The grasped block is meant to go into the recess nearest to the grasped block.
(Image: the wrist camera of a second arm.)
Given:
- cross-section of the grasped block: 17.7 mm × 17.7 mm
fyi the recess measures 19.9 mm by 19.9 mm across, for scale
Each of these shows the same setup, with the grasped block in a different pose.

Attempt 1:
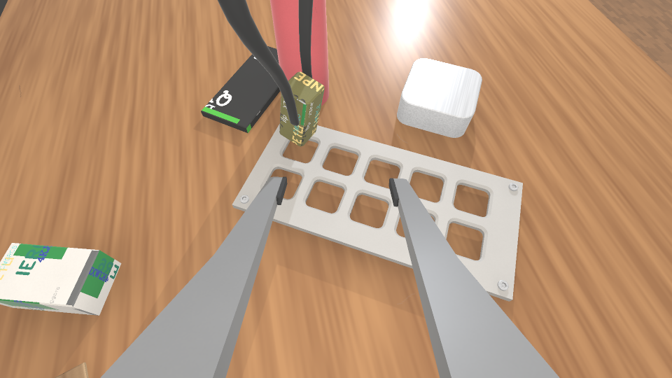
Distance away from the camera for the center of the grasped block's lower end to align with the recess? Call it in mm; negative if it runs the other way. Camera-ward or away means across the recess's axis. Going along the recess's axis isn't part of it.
-2.4
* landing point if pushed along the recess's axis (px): [299, 144]
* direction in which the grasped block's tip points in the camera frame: [-0.17, 0.46, 0.87]

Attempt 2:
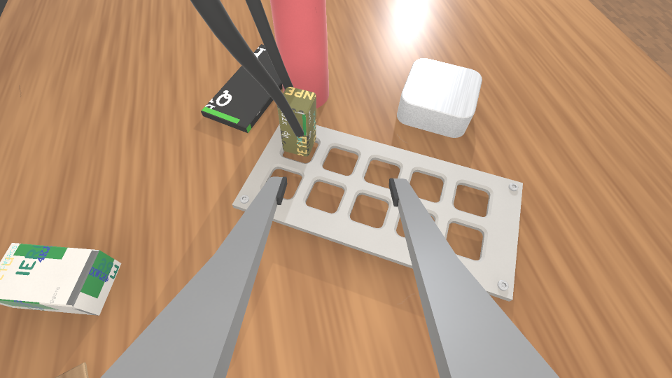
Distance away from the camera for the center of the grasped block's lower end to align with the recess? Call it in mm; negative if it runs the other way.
-0.4
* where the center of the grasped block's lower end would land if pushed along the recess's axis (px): [299, 146]
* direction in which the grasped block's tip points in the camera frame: [-0.05, 0.52, 0.85]

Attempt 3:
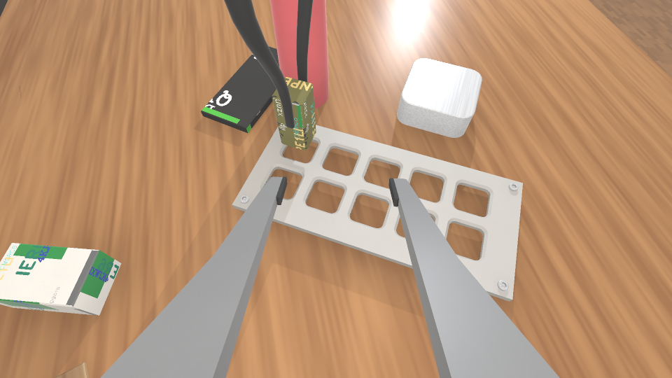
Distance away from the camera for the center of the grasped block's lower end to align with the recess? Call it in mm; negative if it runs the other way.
0.0
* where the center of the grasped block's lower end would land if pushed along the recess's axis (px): [300, 147]
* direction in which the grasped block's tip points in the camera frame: [-0.01, 0.51, 0.86]

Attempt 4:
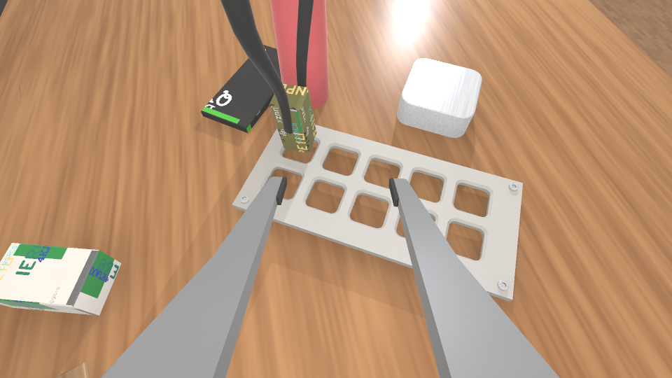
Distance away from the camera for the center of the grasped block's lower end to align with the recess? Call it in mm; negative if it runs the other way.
0.0
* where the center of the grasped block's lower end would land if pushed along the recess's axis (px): [301, 147]
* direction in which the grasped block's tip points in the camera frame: [0.07, 0.48, 0.87]

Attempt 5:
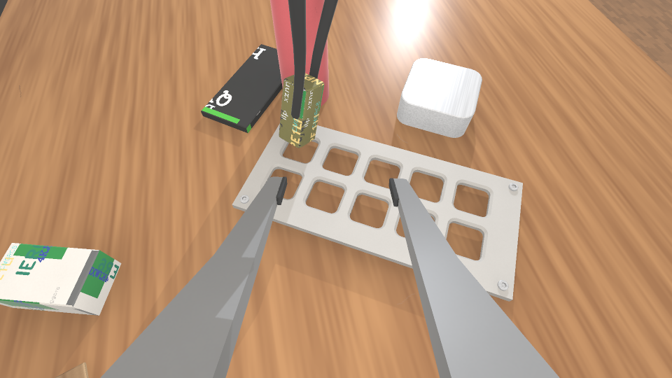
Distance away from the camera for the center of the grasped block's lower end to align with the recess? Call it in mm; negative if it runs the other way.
-2.3
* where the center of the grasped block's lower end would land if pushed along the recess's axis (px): [297, 144]
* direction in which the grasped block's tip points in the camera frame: [-0.19, 0.73, 0.66]

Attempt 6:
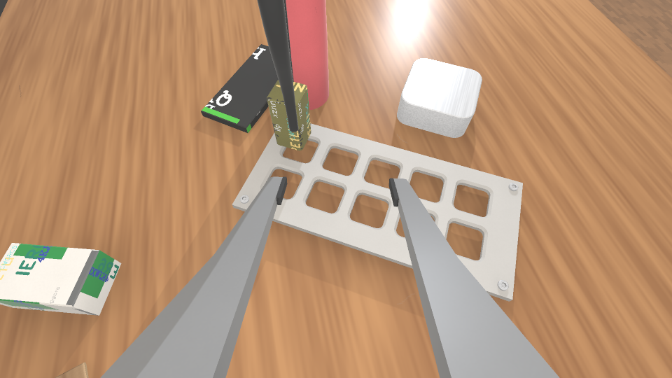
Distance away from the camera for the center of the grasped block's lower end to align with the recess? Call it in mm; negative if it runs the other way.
-1.9
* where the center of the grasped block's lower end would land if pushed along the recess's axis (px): [295, 145]
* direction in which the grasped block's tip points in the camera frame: [-0.01, 0.52, 0.86]

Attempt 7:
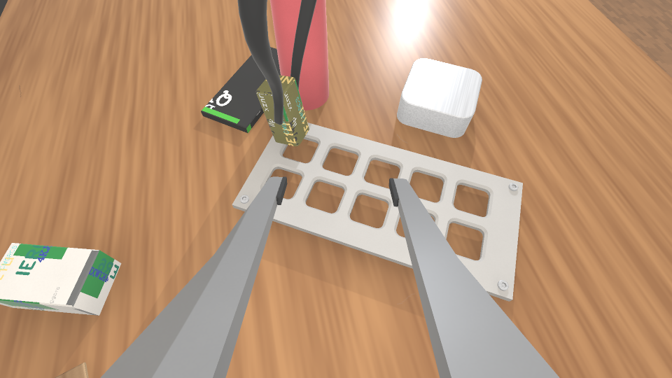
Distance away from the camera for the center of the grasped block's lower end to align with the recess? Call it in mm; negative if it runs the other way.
-4.6
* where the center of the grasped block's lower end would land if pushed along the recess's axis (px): [293, 142]
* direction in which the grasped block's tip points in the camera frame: [0.15, 0.61, 0.78]

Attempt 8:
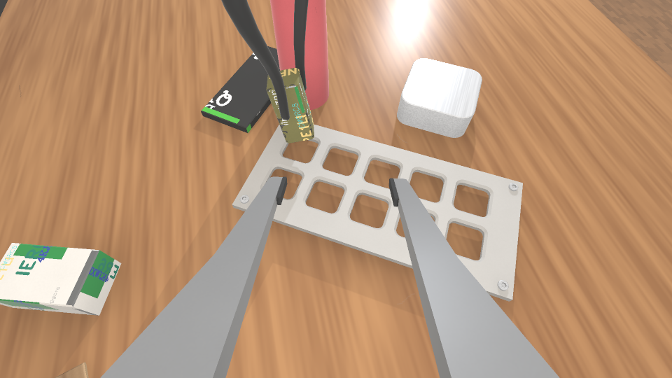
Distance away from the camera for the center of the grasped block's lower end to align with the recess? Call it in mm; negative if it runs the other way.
-1.6
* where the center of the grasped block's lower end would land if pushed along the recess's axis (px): [301, 145]
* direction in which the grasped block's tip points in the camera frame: [0.16, 0.61, 0.77]
